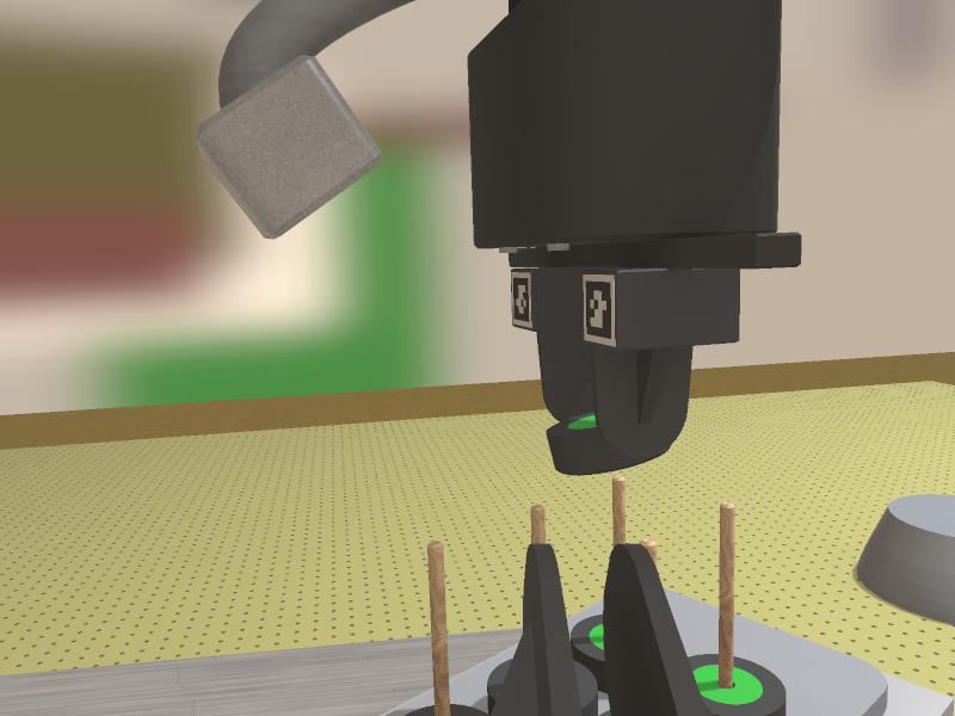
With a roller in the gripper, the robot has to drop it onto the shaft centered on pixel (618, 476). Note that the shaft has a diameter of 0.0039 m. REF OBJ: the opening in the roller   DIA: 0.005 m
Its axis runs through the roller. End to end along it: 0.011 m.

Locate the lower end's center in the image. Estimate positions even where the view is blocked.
(613, 457)
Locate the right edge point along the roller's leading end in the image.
(672, 445)
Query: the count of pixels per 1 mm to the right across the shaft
3.4
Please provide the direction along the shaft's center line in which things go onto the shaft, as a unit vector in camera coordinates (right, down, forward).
[0.04, 0.99, 0.13]
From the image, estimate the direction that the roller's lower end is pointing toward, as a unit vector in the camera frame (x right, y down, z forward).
[0.25, 0.97, 0.05]
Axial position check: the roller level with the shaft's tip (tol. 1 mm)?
No
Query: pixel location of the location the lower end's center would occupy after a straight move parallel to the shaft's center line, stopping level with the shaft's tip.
(613, 511)
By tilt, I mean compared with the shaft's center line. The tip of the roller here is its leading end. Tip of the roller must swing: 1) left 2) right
1
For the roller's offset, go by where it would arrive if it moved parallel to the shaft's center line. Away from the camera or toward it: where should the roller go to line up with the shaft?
Away from it
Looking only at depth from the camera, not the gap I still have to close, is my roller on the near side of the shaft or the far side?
It's on the near side.
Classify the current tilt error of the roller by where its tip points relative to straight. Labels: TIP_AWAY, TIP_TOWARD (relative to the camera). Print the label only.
TIP_TOWARD
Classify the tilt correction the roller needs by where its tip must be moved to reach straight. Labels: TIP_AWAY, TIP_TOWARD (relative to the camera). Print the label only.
TIP_AWAY
